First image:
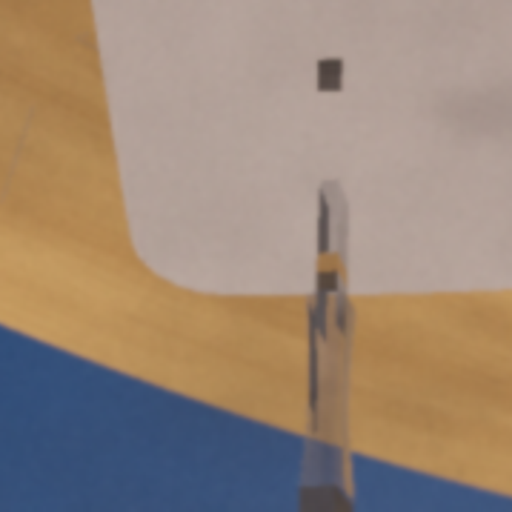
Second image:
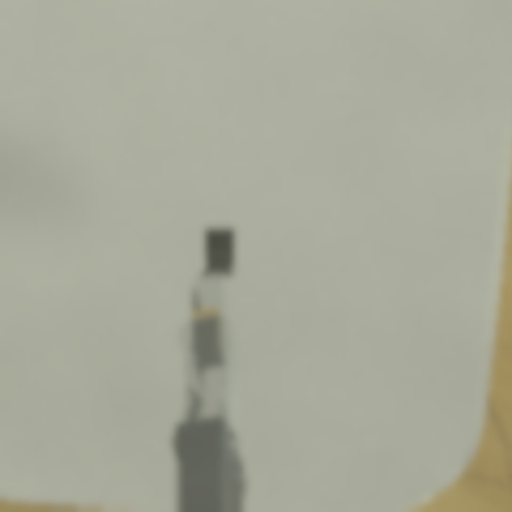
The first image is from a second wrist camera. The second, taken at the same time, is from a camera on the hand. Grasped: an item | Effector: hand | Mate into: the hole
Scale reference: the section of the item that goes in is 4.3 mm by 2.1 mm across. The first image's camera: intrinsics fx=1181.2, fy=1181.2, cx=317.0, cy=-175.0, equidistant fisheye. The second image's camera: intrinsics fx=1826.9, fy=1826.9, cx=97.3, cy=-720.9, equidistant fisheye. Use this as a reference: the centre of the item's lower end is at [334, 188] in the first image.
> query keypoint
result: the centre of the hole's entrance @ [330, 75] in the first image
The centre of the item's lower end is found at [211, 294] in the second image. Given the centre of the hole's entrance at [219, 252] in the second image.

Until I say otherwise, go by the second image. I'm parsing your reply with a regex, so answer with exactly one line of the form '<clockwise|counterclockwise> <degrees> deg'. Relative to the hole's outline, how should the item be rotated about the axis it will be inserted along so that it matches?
clockwise 14 deg
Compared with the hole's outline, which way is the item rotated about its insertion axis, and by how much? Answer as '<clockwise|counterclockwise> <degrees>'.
counterclockwise 14
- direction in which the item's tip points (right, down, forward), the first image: [0.03, -0.65, 0.76]
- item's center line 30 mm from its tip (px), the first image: [327, 463]
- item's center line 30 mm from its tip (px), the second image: [209, 444]
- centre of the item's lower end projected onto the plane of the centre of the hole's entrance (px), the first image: [331, 95]
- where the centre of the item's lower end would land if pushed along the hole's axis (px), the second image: [218, 222]
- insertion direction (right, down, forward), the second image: [0.11, 0.05, 0.99]
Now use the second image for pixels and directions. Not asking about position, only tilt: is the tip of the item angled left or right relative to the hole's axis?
left
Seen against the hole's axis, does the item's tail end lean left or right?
right
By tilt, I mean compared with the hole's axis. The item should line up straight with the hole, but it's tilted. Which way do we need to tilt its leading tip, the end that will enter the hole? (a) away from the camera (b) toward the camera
b
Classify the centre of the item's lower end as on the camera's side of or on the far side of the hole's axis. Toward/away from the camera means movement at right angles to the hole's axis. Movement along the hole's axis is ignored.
camera's side
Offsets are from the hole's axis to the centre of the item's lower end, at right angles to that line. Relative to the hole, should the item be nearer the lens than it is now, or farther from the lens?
Farther
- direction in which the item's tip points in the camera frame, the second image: [0.06, 0.20, 0.98]
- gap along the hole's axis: 13.7 mm
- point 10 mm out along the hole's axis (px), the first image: [332, 142]
